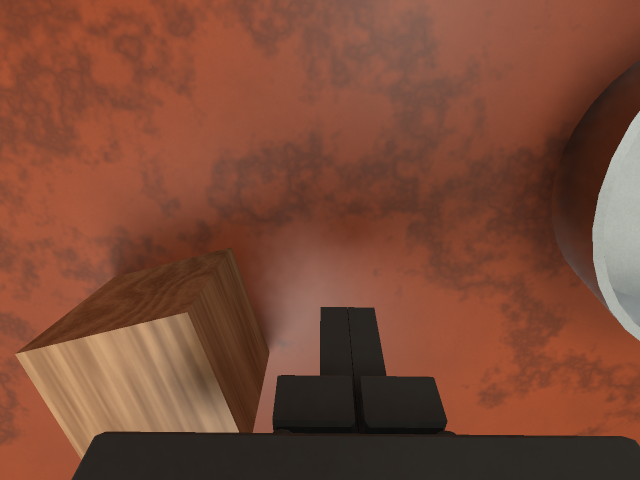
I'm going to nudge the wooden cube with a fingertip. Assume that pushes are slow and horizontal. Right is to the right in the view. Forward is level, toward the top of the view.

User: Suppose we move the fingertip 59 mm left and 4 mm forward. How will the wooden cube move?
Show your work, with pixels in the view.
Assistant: The push goes from (346, 317) to (172, 306).
In the view, it goes mostly left.
The center of mass is at (171, 353). Projected to the push's height, it's at (164, 363).
The push's line passes above the center of mass.
Pushing left, above the center of mass, turns it counterclockwise.
Answer: It slides, and turns counterclockwise by about 30° (seen from above).
